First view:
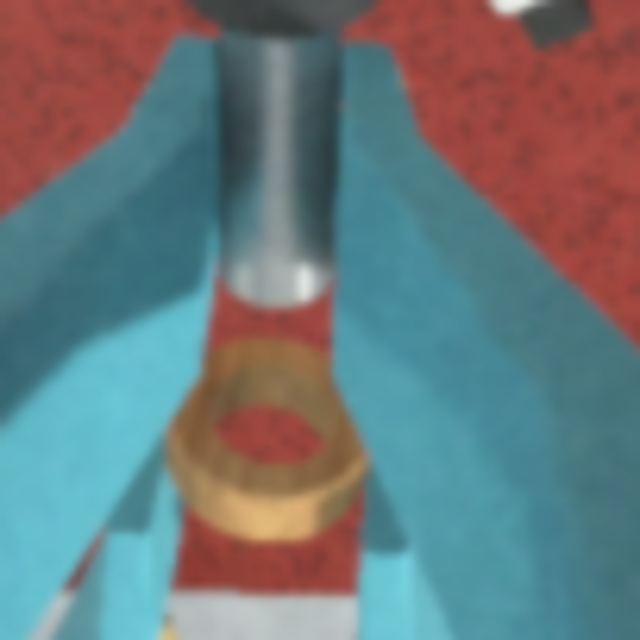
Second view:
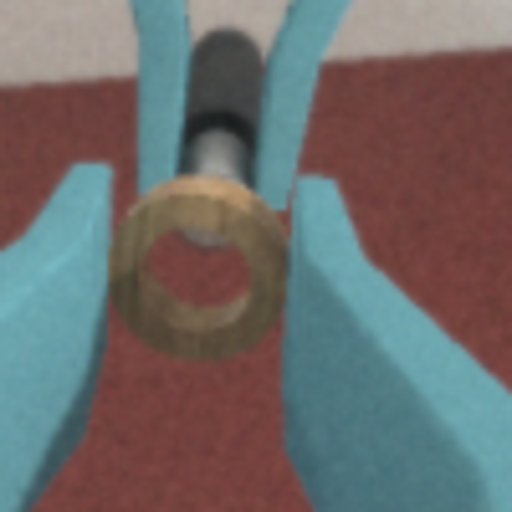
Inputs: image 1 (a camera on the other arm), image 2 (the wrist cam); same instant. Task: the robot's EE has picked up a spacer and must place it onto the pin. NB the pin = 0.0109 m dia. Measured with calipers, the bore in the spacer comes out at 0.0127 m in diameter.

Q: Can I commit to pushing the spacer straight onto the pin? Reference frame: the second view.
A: Not yet. Swing the spacer's tail end 7 degrees to the right and 8 degrees toward the viewer, pivoting on its leading end. Shift the spacer 0.6 mm toward the viewer. Then guide it straight on.
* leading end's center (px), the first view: (272, 413)
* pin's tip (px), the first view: (277, 280)
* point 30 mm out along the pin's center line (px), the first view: (273, 521)
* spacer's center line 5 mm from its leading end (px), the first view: (267, 446)
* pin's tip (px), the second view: (210, 215)
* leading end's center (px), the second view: (203, 257)
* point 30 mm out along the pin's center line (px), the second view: (203, 289)
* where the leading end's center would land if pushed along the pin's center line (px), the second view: (208, 220)
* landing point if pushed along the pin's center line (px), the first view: (274, 276)
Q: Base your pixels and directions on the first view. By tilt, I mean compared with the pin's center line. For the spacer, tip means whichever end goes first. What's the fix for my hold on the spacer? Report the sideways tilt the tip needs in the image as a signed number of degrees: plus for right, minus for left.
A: -6°
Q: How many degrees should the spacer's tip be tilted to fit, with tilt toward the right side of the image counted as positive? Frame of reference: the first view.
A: -6°
